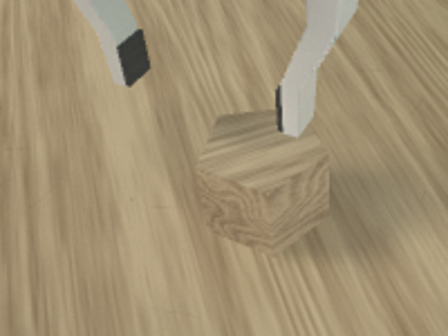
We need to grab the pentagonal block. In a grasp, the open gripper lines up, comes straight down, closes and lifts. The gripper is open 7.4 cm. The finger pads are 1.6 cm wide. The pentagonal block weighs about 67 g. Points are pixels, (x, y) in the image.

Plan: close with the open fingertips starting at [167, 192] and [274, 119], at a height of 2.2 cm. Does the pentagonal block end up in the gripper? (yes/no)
no
